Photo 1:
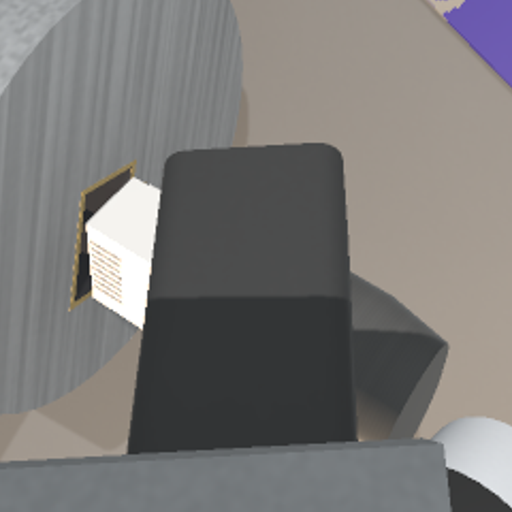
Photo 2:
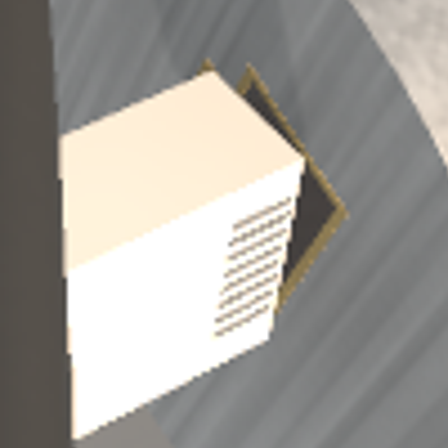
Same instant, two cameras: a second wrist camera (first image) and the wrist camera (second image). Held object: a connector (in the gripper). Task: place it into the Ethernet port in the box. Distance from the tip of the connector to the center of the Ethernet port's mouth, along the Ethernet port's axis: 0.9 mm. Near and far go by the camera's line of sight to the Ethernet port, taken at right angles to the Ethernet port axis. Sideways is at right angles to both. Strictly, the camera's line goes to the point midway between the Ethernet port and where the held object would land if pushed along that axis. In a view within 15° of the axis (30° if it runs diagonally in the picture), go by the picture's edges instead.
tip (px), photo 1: (111, 236)
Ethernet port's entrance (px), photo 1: (103, 234)
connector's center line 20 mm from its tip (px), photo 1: (286, 345)
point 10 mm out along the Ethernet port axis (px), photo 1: (189, 275)
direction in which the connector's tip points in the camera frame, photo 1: [-0.85, -0.41, 0.34]
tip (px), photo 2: (244, 203)
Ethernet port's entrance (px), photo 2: (260, 196)
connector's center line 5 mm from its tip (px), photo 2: (160, 244)
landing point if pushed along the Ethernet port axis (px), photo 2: (259, 195)
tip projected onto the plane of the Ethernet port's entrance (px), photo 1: (103, 233)
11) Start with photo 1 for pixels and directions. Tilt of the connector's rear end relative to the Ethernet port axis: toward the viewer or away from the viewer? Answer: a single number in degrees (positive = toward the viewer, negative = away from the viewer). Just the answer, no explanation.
-4
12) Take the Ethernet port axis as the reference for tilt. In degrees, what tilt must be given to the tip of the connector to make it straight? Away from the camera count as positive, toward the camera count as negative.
+4°
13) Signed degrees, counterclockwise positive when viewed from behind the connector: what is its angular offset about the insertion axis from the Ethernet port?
+21
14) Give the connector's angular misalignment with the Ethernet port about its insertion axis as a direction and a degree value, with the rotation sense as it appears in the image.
anticlockwise 21 deg
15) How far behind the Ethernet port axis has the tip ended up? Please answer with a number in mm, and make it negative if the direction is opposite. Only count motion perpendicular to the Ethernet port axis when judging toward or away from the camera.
0
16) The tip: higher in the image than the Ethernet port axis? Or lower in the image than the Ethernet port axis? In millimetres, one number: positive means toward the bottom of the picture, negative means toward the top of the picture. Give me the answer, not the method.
0
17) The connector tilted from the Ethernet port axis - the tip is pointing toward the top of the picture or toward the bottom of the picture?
up
